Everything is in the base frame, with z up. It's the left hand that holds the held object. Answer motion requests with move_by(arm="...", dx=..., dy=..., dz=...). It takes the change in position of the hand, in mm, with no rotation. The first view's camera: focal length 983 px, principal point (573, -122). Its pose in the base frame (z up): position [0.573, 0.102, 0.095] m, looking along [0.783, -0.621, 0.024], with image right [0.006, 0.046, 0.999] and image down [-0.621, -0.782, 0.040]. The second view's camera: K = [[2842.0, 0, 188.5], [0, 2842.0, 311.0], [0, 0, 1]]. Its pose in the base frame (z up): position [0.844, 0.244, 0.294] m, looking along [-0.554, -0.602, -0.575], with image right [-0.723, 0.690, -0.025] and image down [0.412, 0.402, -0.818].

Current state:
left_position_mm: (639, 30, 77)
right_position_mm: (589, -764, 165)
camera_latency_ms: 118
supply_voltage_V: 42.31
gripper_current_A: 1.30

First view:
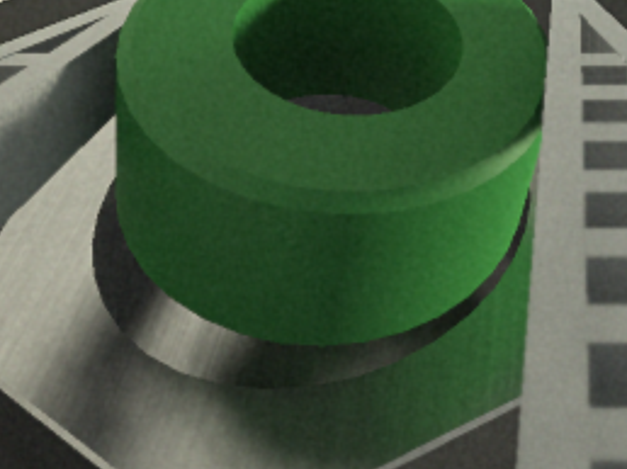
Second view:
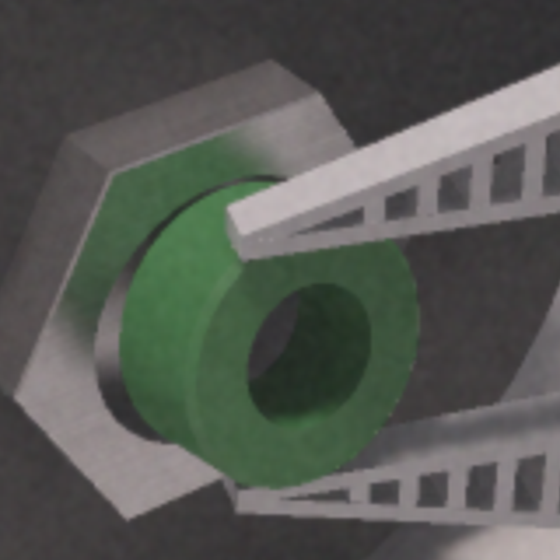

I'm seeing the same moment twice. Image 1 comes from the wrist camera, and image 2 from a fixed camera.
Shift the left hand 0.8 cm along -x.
move_by(arm="left", dx=-8, dy=0, dz=0)

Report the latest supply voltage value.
42.31 V

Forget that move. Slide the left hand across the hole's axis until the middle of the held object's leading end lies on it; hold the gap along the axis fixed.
move_by(arm="left", dx=0, dy=0, dz=-1)
